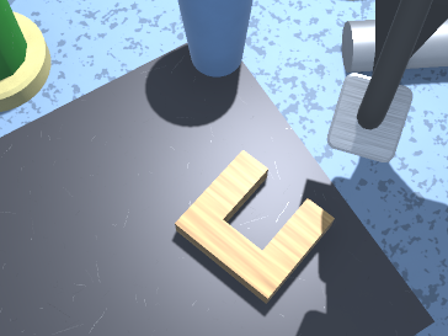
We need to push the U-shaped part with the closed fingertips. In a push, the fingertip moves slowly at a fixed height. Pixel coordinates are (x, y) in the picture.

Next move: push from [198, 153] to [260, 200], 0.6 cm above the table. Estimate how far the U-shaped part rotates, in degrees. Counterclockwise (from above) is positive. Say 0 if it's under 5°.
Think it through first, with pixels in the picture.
In the picture, it goes mostly right.
The center of mass is at [249, 229].
The push's line passes above the center of mass.
Pushing right, above the center of mass, turns it clockwise.
Answer: -20
